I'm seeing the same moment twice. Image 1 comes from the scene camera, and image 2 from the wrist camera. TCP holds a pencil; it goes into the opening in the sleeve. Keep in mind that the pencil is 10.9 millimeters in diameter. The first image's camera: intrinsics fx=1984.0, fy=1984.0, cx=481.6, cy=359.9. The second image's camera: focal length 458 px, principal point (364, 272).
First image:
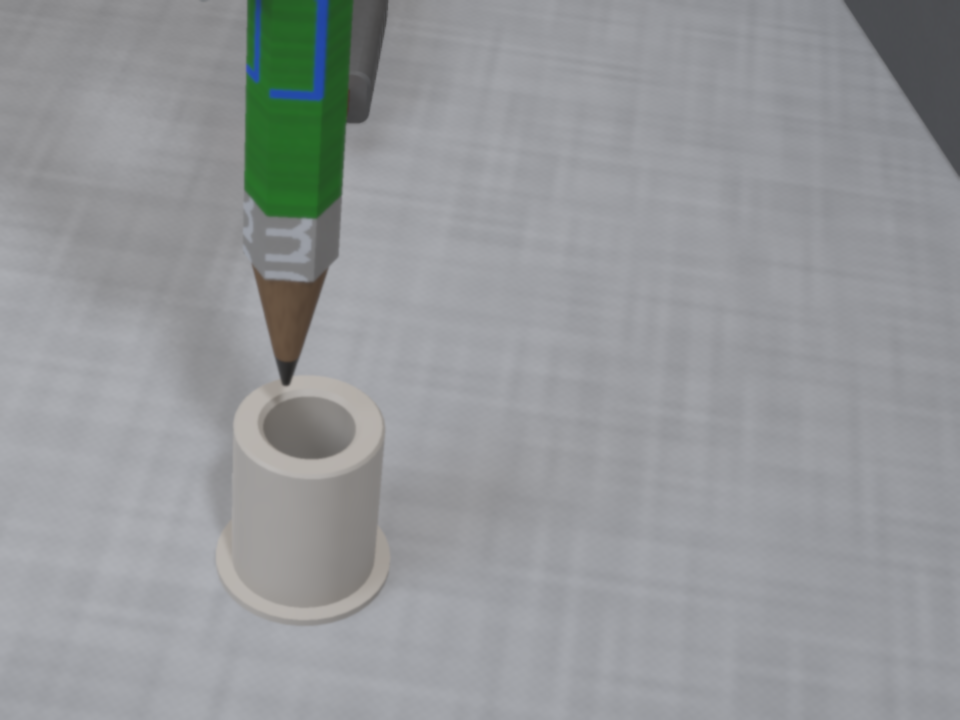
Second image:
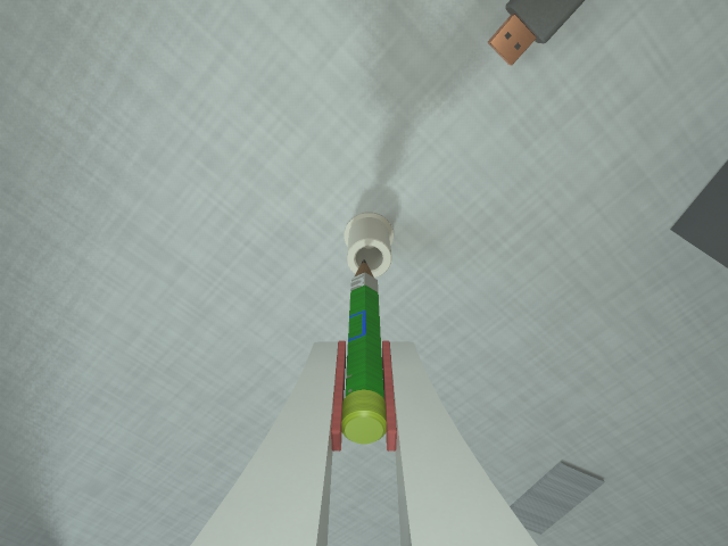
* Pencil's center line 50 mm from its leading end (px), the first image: (299, 24)
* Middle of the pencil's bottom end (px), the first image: (286, 383)
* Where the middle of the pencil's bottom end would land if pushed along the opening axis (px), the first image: (284, 419)
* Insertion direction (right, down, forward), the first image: [-0.09, 0.75, 0.65]
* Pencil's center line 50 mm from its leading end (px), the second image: (363, 336)
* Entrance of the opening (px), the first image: (309, 423)
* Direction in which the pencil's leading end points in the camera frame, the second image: [0.00, -0.48, 0.88]
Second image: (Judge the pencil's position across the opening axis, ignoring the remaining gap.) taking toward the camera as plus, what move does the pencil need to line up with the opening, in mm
-2.3 mm
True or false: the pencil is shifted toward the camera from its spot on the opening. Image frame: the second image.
True
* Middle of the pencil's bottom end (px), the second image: (363, 260)
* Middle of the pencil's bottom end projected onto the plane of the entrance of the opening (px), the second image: (363, 254)
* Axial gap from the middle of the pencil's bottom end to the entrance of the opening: 5.8 mm
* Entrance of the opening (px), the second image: (369, 259)
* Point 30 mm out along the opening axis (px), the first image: (319, 227)
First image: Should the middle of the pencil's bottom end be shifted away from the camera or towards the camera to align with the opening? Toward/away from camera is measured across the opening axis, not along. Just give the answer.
Towards
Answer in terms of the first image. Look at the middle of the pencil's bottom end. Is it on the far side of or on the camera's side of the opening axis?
Far side
